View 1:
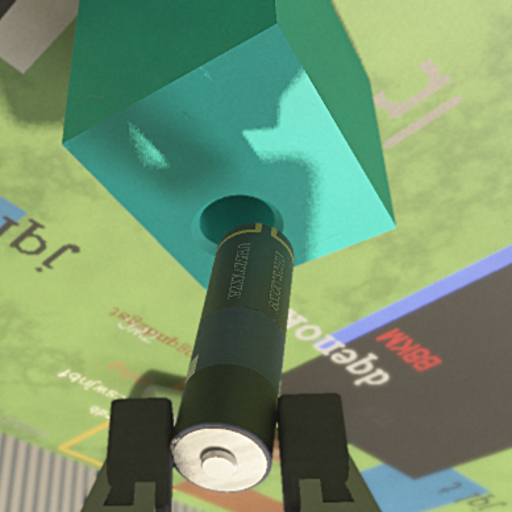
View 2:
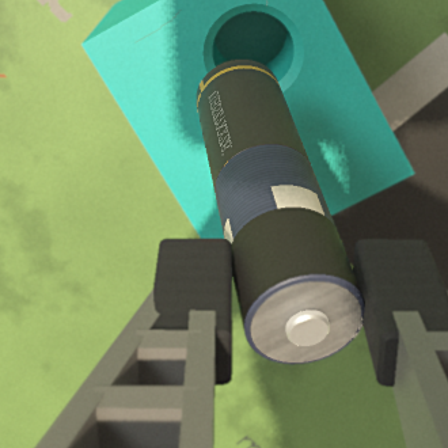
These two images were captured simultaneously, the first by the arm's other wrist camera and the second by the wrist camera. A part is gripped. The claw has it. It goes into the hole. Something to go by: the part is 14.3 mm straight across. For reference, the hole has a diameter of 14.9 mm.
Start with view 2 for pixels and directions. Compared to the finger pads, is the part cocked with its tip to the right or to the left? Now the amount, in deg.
8° left
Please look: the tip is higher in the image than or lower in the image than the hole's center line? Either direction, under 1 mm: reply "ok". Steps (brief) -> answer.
Tip at (237, 95), hole at (253, 53)
Gap along the axis ≈ 11.2 mm
Pushed straight in, it lands at (236, 78)
Its miss has a component of 25.2 px toward the bottom of the picture
Scale that way ≈ 5.38 px/mm
Offset = 25.2 / 5.38 = 4.7 mm
=> Lower
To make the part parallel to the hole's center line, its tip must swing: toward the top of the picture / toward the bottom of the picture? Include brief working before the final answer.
Tip at (237, 95)
50 mm back along its center line: (306, 323)
If it were straight, that would be at (245, 224)
The difference has a component of 109.2 px toward the bottom of the picture
At about 8.18 px/mm, that's 109.2 / 8.18 = 13.3 mm
Its rear end leans asin(13.3 / 50) = 15° that way, so its tip points toward the top of the picture
=> Down
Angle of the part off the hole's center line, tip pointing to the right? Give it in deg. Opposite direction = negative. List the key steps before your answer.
Tip at (237, 95)
50 mm back along its center line: (306, 323)
If it were straight, that would be at (245, 224)
The difference has a component of 65.0 px to the right
At about 9.05 px/mm, that's 65.0 / 9.05 = 7.2 mm
Its rear end leans asin(7.2 / 50) = 8° that way, so its tip points to the left
=> -8
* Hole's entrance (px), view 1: (237, 228)
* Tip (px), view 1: (255, 256)
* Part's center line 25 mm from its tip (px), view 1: (239, 344)
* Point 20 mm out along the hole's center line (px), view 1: (240, 311)
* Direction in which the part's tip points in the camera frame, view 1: [0.18, -0.69, 0.70]
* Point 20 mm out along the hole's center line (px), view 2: (257, 82)
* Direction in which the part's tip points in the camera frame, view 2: [-0.13, -0.50, 0.85]
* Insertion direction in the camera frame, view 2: [0.01, -0.26, 0.97]
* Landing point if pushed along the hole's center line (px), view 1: (252, 210)
